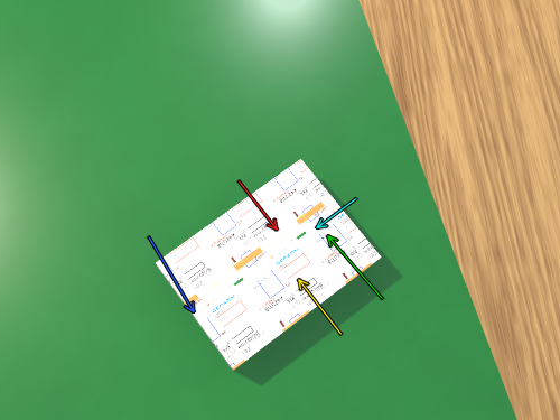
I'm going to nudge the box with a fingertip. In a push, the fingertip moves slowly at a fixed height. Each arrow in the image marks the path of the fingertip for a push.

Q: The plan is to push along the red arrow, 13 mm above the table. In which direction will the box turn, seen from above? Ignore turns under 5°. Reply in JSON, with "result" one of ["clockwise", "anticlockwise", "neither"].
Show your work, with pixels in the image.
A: The push goes from [239, 181] to [276, 229].
In the image, it goes mostly down.
The center of mass is at [267, 263].
The push's line passes right of the center of mass.
Pushing down, right of the center of mass, turns it clockwise.
Answer: {"result": "clockwise"}
